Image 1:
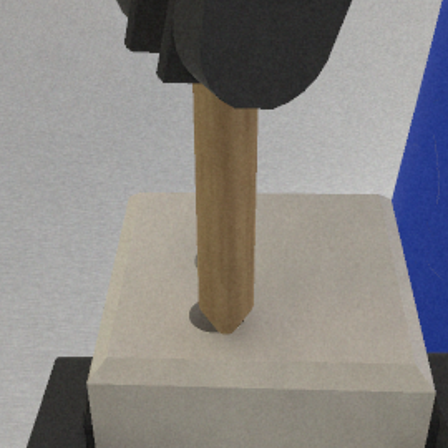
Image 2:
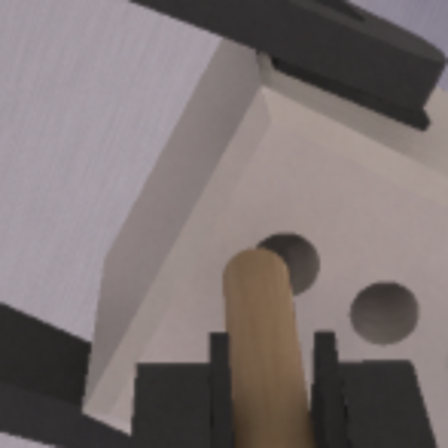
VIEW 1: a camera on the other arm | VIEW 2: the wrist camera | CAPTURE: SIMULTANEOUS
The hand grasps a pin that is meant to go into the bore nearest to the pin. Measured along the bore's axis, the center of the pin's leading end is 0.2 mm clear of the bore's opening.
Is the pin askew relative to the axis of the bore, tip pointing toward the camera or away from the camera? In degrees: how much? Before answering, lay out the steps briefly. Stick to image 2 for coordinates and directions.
If it were straight, the pin would be seen about 22° from end-on
It's seen about 22° from end-on
Its rear end leans 22 - 22 = 0°
So: 0 degrees
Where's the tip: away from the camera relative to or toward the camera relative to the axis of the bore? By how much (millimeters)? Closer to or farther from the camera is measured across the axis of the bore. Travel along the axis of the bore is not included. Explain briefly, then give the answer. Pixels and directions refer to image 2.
Image 2: tip at (254, 264), bore at (284, 265)
Image 1: tip at (226, 328), bore at (217, 314)
Let g be the gap along the axis, d the offset away from image 2's camera, and s the offset to the right in image 2
s ≈ -2.3 mm
In image 2 it looks -0.4 mm out along the axis: 0.37 g + 0.93 d + 0.02 s = -0.4
In image 1 it looks -1.3 mm out along the axis: 0.77 g + 0.34 d + 0.54 s = -1.3
Solving: g = 0.1 mm, d = -0.4 mm
So: 0.4 mm toward
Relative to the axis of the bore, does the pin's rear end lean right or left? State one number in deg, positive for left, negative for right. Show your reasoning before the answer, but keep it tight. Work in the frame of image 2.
Tip at (254, 264)
20 mm back along its center line: (265, 374)
If it were straight, that would be at (265, 374)
The difference has a component of 0.0 px left
At about 14.99 px/mm, that's 0.0 / 14.99 = 0.0 mm
Its rear end leans asin(0.0 / 20) = 0° that way
So: 0
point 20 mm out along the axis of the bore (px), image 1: (215, 129)
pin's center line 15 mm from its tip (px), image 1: (225, 193)
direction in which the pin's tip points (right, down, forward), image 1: [0.03, 0.80, 0.61]
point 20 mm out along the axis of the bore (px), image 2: (301, 375)
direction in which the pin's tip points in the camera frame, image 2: [0.04, -0.36, 0.93]
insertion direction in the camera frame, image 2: [0.04, -0.36, 0.93]
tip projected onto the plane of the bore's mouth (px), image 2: (254, 263)
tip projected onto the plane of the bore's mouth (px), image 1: (226, 329)
